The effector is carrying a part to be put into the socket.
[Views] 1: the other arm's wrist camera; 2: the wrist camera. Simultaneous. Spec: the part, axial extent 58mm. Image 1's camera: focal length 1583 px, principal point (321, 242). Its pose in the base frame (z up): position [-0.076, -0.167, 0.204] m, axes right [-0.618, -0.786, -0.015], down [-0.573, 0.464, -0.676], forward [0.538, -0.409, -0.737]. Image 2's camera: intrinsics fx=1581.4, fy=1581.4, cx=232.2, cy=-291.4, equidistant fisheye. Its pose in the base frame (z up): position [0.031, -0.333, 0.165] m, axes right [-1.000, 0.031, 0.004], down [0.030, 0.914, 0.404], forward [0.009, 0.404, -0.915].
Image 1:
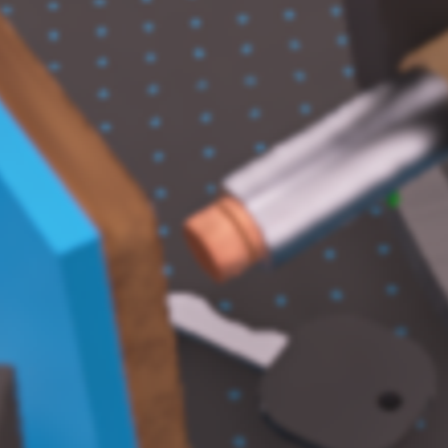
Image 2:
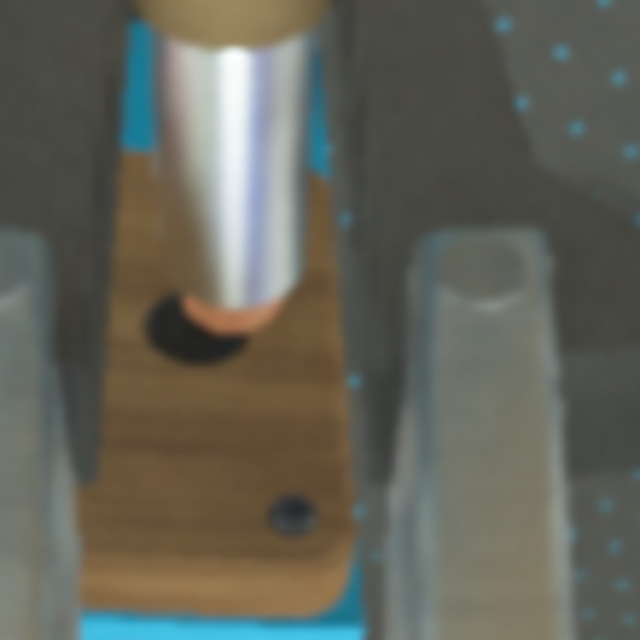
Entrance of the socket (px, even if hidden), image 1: (126, 298)
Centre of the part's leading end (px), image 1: (202, 253)
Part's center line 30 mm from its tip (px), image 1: (400, 130)
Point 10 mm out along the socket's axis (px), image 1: (199, 264)
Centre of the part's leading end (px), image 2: (232, 296)
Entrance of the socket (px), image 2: (196, 327)
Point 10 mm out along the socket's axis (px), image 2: (202, 252)
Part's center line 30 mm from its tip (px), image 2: (232, 46)
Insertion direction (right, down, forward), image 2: [-0.07, 0.91, 0.40]
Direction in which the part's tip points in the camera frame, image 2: [0.00, 0.87, 0.50]
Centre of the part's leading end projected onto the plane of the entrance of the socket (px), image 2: (225, 366)
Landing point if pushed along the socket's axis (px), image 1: (133, 286)
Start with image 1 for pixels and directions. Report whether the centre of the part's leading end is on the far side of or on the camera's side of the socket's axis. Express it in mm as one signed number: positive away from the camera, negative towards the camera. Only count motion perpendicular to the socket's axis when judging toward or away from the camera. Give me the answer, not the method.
-5.5
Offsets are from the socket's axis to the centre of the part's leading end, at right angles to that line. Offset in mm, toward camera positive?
5.5 mm
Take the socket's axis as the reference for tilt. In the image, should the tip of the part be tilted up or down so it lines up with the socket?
up
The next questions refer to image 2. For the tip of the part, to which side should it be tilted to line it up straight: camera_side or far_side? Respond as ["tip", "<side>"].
["tip", "camera_side"]
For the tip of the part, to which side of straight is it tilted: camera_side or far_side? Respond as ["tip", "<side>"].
["tip", "far_side"]
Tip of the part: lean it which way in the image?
Left
